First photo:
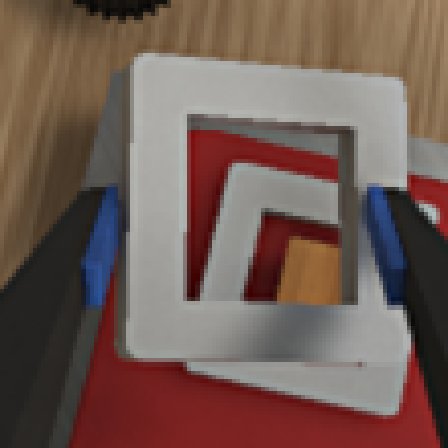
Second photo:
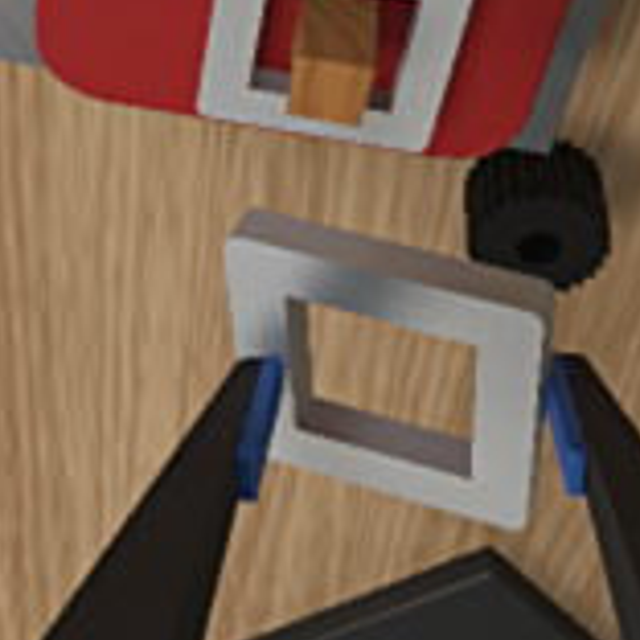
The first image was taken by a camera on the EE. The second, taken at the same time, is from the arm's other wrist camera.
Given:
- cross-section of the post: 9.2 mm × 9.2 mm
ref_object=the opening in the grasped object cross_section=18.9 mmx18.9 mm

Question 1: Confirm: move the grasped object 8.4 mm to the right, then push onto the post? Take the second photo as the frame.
Not yet. That move goes the wrong way. Tilt the grasped object's tail end 21° to the right, pivoting on its leading end. Twist it 13° clockwise, as seen from its tail end. Shift the grasped object 8.4 mm to the left. Then push it straight on.
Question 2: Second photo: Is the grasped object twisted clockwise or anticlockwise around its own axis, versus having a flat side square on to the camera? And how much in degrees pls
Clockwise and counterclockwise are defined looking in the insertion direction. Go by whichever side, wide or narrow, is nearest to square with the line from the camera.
18° anticlockwise
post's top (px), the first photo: x=316, y=277
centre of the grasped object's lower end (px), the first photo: x=257, y=216
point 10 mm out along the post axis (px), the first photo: x=320, y=267
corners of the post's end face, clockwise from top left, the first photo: x=290, y=236, x=357, y=251, x=342, y=318, x=275, y=302
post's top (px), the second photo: x=330, y=92
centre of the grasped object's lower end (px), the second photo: x=398, y=356
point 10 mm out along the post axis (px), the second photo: x=326, y=147
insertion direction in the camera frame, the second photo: [-0.05, -0.64, 0.77]
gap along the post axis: 40.1 mm
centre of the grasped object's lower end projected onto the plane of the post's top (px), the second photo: x=399, y=100
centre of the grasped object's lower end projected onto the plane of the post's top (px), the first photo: x=254, y=268
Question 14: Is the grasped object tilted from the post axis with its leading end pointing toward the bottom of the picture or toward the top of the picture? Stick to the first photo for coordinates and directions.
up
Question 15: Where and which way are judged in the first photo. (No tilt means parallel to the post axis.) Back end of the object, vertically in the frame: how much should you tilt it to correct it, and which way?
3°, up
